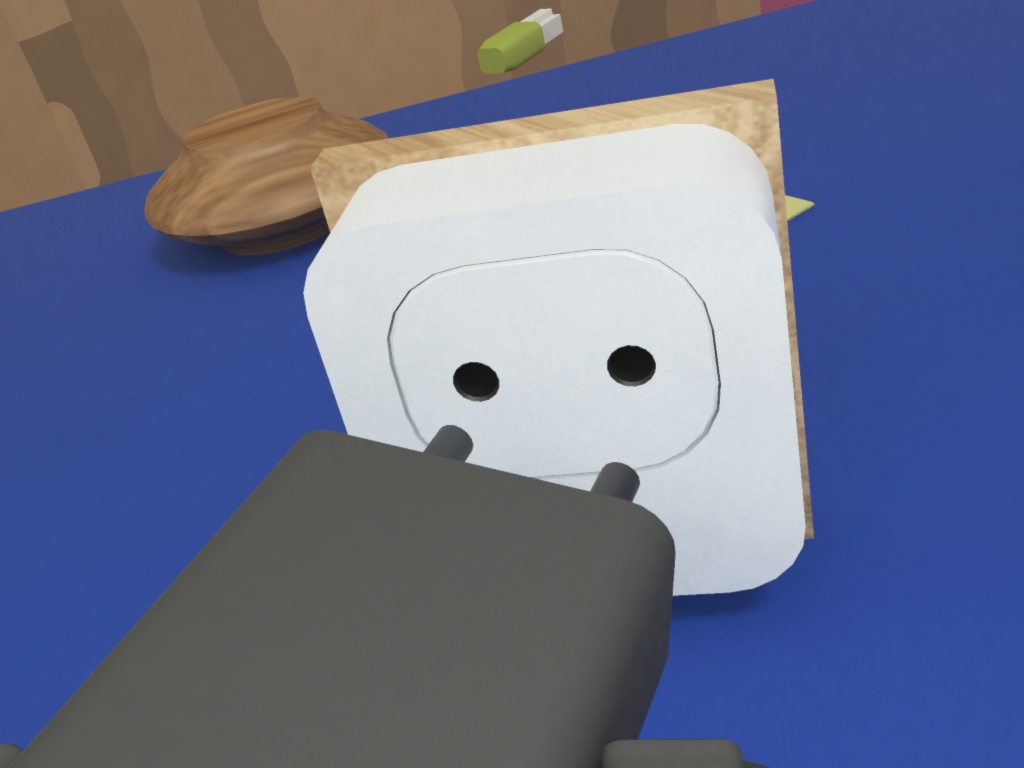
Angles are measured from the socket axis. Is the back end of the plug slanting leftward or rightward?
It slants leftward.

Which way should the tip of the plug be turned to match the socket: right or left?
Left

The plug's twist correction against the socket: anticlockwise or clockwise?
The twist correction is anticlockwise.

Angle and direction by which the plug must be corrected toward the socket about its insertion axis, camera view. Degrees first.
11° counterclockwise

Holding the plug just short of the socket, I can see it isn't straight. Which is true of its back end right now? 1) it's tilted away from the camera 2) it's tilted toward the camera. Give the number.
1
